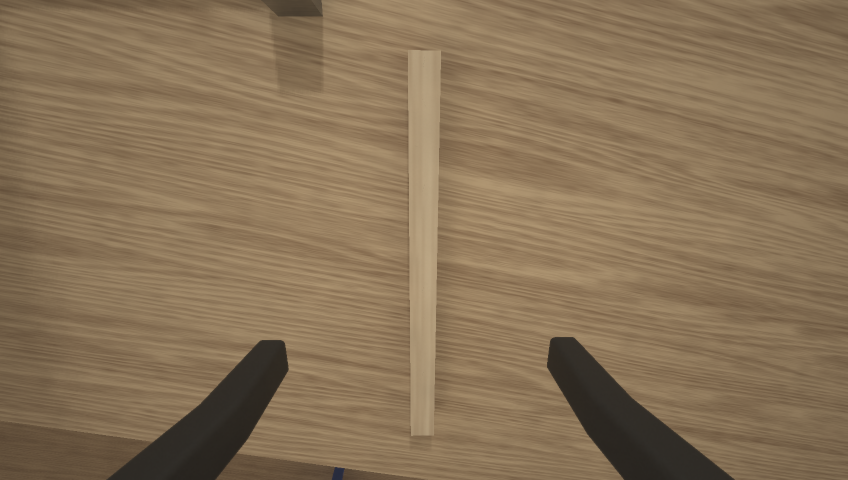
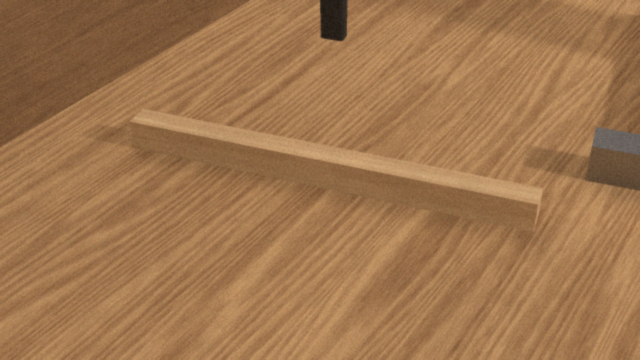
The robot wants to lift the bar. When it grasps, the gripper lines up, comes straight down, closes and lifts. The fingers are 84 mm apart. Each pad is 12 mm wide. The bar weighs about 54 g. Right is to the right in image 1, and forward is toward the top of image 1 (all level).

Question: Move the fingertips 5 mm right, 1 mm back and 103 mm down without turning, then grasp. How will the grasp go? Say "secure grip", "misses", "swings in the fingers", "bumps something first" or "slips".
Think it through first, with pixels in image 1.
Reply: Open fingertips: (361, 254) and (491, 254)
Their height above the table: 16 mm
Way in: clear.
The fingers overlap it by 3 mm from their tips.
Width at the pads: 17 mm
Once gripped, the pads press on it head-on.
Weight: about 54 g
Center of mass: (422, 272), 16 mm horizontally from the middle of where it's gripped
The pads can hold that.
Answer: secure grip

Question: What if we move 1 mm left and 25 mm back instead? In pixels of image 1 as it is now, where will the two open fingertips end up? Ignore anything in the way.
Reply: (292, 418) and (536, 414)

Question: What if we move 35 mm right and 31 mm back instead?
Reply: (398, 430) and (635, 426)

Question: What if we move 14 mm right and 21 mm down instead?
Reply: (347, 321) and (563, 319)

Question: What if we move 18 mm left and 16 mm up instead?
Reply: (193, 395) and (504, 391)
